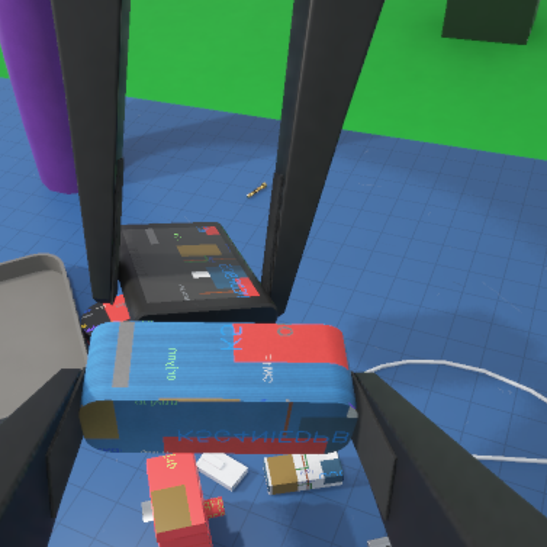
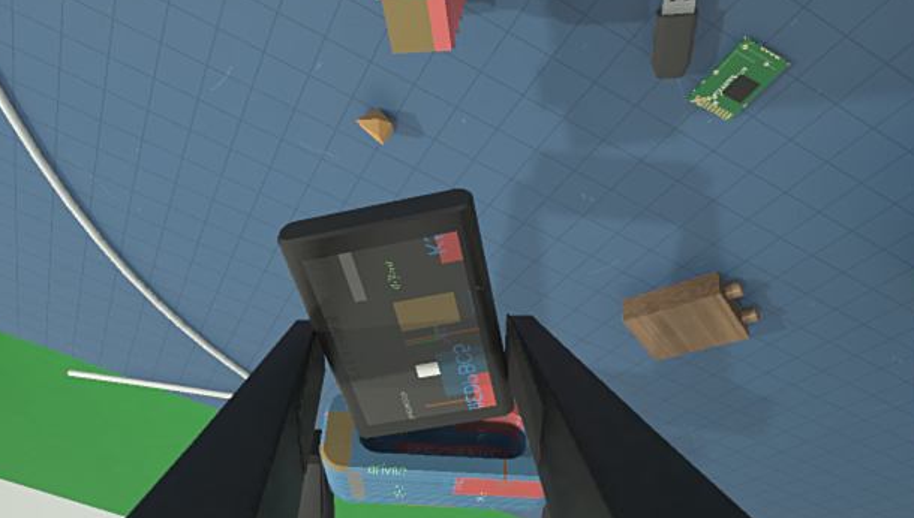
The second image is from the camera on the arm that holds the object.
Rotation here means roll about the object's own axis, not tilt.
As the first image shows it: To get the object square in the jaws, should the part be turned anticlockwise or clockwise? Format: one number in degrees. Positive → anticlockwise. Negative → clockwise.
-2
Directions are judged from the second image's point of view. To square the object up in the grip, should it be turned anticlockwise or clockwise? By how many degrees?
anticlockwise, 2°
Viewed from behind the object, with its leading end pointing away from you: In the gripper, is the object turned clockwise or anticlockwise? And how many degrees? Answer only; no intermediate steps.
clockwise, 2°
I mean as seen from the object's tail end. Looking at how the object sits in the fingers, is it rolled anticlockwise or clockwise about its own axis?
clockwise
